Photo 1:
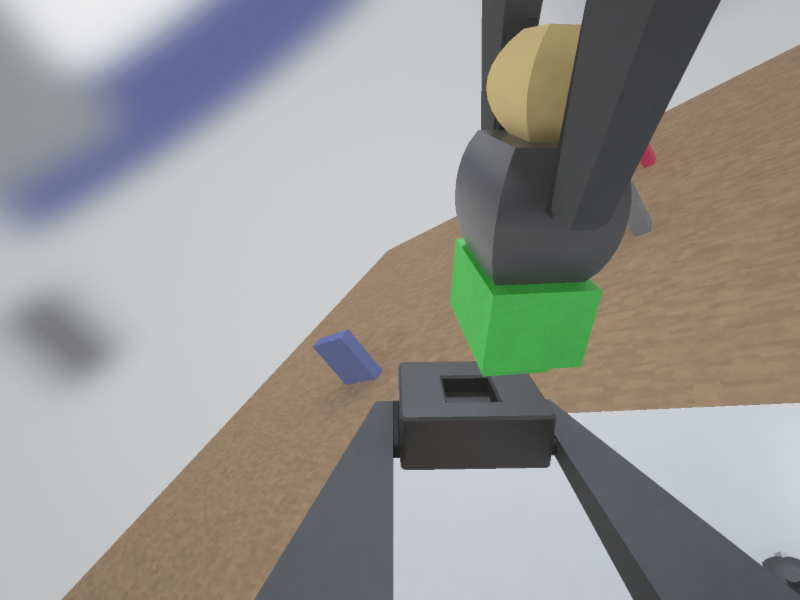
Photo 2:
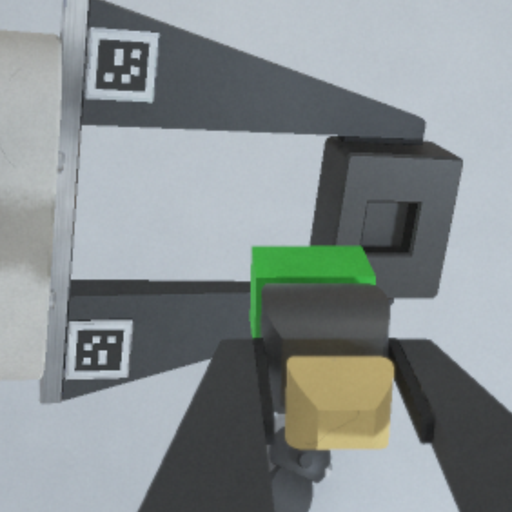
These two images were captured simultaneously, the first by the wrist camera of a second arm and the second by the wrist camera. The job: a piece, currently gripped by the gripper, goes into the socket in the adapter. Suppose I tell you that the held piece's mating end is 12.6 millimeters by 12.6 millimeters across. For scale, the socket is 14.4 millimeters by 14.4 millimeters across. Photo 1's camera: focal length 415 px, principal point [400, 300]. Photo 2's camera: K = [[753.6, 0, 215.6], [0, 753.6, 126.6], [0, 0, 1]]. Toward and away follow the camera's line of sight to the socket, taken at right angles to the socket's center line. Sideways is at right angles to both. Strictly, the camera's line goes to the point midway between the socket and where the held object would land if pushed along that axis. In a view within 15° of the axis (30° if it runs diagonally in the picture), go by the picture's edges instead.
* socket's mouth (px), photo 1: [469, 387]
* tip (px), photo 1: [503, 354]
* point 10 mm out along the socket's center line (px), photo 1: [470, 357]
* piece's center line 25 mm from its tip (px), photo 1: [524, 233]
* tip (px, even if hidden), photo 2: [301, 271]
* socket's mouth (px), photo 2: [390, 229]
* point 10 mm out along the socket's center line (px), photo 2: [407, 244]
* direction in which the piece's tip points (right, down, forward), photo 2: [-0.02, -0.26, 0.97]
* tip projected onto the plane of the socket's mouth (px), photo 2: [267, 225]
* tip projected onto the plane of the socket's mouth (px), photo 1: [495, 468]
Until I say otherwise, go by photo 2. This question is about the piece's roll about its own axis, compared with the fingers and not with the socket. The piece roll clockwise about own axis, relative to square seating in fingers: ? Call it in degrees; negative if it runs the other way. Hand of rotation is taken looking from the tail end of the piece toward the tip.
0
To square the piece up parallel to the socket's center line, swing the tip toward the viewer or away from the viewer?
toward
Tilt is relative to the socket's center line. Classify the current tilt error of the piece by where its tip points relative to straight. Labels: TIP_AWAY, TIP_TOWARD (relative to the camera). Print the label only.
TIP_AWAY
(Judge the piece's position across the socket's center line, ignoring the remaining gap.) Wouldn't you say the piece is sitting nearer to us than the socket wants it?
Yes
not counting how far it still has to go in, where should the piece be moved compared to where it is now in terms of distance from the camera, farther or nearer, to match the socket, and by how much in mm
farther, 26 mm
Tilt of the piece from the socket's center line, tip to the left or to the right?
right
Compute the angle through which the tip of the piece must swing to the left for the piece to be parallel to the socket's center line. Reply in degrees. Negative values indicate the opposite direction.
9
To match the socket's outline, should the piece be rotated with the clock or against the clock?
with
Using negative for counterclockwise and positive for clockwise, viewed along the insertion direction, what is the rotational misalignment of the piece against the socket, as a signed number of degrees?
-6°
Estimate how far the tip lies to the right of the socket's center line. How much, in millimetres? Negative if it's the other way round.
-23
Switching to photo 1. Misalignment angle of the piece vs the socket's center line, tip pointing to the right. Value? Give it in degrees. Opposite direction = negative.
-4
